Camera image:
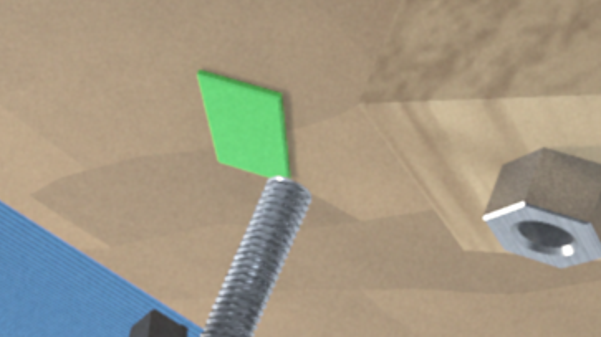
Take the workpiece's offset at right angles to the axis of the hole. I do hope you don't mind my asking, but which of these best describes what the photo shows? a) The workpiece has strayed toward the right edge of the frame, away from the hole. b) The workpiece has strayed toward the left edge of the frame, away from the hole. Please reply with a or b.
b

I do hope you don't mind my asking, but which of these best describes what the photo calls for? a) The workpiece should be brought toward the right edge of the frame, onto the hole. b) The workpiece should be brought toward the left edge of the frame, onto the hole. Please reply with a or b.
a

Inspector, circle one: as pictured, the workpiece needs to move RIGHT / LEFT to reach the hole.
Right

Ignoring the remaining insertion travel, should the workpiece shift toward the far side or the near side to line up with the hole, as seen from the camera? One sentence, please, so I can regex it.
It should shift toward the far side.

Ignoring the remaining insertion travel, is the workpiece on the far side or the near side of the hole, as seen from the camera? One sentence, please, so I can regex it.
It is on the near side.

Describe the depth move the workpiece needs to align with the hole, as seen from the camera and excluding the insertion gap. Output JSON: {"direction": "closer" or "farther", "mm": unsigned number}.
{"direction": "farther", "mm": 5.3}
